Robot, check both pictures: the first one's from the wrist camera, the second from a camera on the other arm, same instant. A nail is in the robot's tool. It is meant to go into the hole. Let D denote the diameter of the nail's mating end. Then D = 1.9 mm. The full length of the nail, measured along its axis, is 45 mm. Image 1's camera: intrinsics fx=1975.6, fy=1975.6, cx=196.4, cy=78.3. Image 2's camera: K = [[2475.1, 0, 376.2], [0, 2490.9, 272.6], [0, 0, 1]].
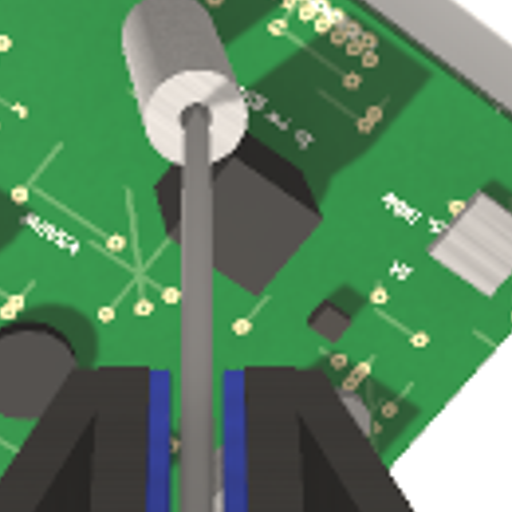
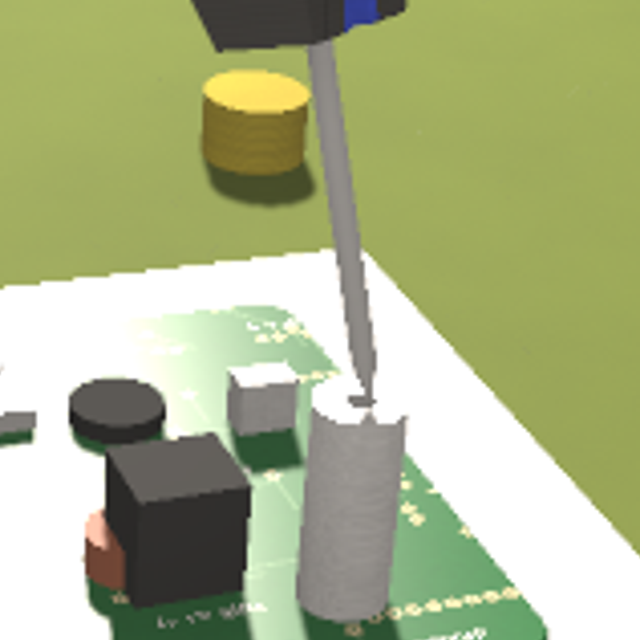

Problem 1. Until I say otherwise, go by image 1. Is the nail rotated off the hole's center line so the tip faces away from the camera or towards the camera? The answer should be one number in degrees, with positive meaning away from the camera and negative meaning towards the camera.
-15

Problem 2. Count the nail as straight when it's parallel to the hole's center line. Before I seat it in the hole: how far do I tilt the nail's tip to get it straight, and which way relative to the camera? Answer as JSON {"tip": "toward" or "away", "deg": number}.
{"tip": "away", "deg": 15}

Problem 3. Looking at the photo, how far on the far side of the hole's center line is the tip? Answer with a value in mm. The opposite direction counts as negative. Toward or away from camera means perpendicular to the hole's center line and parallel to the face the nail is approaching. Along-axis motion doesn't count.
-0.7

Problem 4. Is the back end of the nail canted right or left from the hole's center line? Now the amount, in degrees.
12° left

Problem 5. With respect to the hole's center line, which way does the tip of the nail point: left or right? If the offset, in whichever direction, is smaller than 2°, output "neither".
right
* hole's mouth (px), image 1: [196, 118]
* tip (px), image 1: [196, 109]
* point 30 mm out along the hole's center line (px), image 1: [269, 333]
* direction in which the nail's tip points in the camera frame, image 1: [0.00, -0.63, 0.78]
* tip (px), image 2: [369, 400]
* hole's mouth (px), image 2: [360, 400]
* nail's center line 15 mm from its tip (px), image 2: [340, 190]
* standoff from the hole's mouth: 0.2 mm
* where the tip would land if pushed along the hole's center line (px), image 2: [369, 403]
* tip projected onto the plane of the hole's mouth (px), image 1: [196, 108]

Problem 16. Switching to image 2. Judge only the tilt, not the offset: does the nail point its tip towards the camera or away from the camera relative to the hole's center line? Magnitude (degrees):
14° towards

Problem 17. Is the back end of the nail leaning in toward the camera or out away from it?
away
